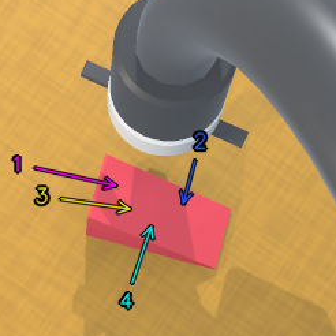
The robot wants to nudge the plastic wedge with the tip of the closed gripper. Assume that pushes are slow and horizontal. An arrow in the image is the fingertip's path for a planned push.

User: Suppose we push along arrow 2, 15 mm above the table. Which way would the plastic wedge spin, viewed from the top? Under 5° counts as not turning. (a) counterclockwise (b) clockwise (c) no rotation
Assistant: b

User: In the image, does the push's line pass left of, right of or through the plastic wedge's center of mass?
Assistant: Right of it

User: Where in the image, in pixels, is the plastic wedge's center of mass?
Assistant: [141, 211]

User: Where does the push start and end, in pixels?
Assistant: From [195, 160] to [183, 203]
